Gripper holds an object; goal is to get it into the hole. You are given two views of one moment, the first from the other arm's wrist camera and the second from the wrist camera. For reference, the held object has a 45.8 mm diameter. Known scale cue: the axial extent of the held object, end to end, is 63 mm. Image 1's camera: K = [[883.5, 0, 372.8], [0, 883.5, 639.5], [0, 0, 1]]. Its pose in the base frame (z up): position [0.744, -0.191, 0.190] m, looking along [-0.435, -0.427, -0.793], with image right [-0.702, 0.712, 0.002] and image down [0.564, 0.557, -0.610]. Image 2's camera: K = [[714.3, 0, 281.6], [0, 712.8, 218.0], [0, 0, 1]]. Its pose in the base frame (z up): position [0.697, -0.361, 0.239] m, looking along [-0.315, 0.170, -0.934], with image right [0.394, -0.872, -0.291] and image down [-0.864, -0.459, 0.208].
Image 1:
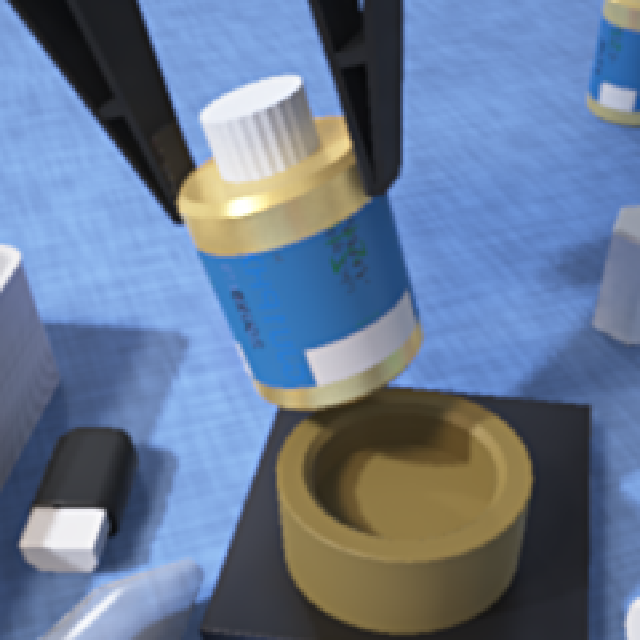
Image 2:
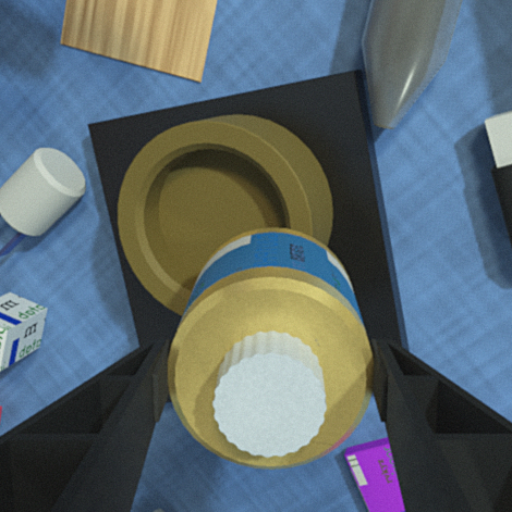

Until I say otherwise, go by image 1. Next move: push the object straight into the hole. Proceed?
Not yet. Swing the object's tail end 16 degrees to the right and 6 degrees nearer to the camera, pivoting on its leading end. Move the object 16.6 mm to the right and 25.6 mm nearer to the camera. Then slide it straight in.
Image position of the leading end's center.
(340, 362)
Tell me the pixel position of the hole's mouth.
(404, 466)
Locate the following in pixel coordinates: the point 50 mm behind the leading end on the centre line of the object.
(272, 162)
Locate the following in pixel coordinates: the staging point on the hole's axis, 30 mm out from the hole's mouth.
(408, 365)
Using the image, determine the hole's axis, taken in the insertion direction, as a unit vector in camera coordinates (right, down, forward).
[0.00, 0.61, 0.79]
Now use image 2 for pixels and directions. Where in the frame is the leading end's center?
(273, 303)
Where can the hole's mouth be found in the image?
(210, 226)
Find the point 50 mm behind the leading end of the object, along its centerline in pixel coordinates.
(270, 378)
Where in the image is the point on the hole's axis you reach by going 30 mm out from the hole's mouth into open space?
(167, 250)
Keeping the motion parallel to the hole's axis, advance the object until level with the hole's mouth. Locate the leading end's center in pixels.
(286, 289)
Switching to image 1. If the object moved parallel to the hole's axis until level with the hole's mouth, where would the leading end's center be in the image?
(341, 403)
